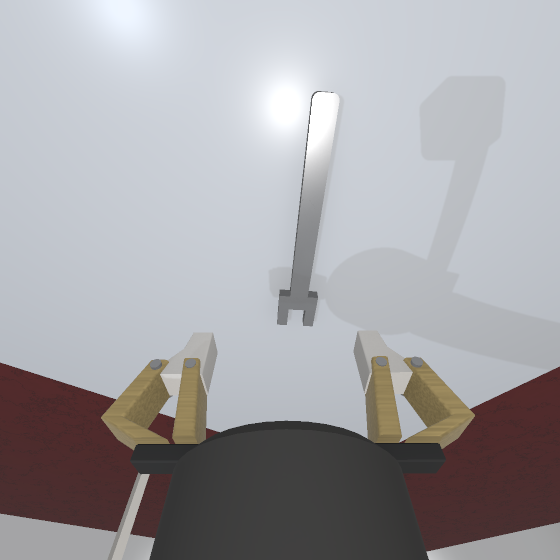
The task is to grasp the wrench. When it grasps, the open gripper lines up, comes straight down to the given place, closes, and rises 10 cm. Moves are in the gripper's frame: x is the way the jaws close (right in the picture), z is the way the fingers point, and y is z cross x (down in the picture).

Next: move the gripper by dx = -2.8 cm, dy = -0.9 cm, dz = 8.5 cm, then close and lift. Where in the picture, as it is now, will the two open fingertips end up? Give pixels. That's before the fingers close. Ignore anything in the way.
(197, 245) and (294, 243)

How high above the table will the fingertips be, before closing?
0.3 cm

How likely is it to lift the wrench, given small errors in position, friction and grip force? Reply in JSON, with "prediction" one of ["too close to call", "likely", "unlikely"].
{"prediction": "unlikely"}

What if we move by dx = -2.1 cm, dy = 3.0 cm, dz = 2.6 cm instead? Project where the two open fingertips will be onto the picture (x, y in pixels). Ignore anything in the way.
(197, 342) and (307, 341)

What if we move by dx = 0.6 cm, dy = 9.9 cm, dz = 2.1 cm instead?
(248, 406) and (340, 406)
